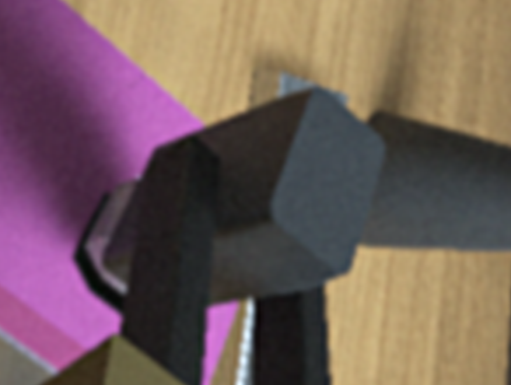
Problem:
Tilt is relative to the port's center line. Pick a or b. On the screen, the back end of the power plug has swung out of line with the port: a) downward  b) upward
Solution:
b
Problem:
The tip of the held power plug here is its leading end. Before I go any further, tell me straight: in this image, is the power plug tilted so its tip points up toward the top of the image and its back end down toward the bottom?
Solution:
No
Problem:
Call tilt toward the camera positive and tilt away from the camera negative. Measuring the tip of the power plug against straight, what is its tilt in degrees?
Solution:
-2°
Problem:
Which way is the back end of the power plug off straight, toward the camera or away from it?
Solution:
Toward the camera, by 2°.
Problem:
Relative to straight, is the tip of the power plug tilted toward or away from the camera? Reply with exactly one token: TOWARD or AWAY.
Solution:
AWAY
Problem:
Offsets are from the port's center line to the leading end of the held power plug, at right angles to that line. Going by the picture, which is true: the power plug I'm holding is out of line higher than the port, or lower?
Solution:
higher
